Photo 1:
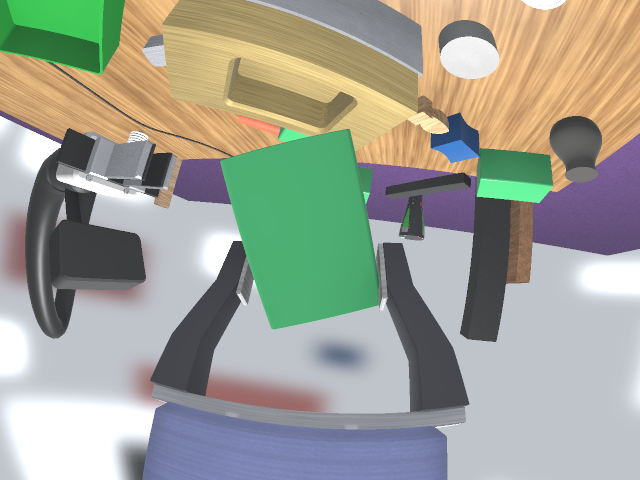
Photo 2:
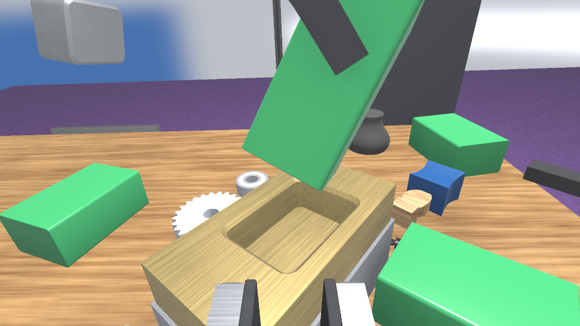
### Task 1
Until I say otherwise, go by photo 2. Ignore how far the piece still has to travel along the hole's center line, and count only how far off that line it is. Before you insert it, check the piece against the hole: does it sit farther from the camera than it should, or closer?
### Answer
Farther
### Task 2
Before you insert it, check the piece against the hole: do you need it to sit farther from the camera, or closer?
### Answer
Closer
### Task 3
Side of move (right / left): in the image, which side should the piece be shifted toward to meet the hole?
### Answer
Left
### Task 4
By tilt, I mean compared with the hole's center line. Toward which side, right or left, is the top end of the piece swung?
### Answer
right
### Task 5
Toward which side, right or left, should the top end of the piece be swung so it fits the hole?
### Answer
left
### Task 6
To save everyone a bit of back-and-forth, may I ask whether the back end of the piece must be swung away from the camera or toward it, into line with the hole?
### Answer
Toward
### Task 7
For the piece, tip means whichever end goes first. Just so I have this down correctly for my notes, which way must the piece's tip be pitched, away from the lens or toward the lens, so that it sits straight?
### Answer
Away
